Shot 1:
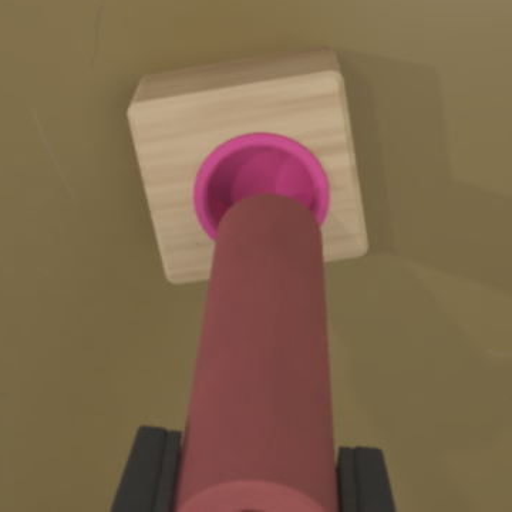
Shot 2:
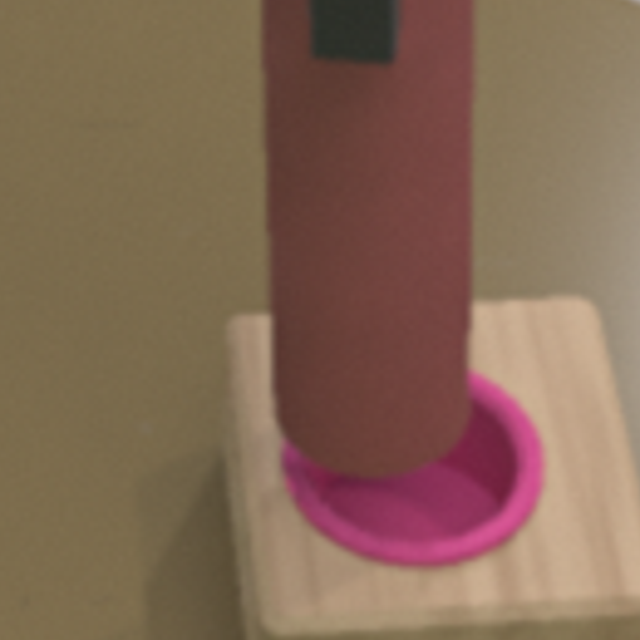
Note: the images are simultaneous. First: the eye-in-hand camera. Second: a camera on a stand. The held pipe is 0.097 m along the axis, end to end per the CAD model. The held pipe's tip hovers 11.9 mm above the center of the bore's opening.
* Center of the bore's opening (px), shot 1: x=261, y=198
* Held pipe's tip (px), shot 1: x=269, y=240
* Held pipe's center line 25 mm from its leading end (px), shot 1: x=266, y=294
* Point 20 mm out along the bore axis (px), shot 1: x=261, y=233
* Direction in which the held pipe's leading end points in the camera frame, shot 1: [0.05, -0.38, 0.92]
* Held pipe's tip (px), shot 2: x=371, y=402
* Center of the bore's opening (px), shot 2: x=413, y=453
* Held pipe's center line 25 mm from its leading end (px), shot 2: x=369, y=266
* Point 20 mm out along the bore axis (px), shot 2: x=419, y=353
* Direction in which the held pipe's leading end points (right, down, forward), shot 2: [0.04, 0.85, 0.52]
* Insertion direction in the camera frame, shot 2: [0.00, 0.83, 0.55]
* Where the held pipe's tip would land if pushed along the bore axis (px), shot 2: x=368, y=461
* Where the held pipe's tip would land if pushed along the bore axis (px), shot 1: x=268, y=219

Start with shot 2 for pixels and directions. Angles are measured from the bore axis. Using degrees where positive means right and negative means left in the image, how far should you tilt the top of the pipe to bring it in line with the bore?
2°

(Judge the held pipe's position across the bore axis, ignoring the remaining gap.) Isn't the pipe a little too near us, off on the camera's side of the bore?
Yes

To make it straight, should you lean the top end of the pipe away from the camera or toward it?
toward

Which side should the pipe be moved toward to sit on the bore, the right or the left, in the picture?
right

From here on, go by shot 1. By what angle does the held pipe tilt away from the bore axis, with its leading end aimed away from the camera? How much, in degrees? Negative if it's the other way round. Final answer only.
-2

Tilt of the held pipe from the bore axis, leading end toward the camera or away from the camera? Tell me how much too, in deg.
Toward, 2°

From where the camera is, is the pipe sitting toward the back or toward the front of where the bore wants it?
back

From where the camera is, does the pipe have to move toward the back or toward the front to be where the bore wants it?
front
